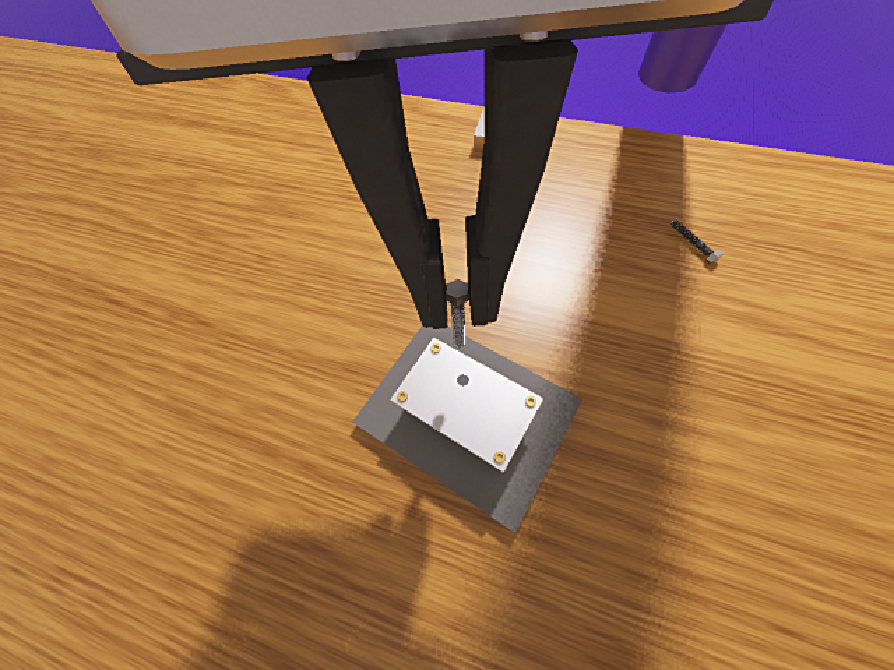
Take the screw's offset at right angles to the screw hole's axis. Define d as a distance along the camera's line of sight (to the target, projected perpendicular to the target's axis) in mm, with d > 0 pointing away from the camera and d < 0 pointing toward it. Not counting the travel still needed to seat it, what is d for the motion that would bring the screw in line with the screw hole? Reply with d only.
-8.1
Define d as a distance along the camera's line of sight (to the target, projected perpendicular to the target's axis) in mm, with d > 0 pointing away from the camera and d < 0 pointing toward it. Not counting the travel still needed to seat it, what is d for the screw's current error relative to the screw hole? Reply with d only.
8.1
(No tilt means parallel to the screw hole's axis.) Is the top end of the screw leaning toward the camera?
No
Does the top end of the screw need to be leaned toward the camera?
Yes
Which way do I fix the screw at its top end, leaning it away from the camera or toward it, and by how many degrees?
Toward the camera, 5°
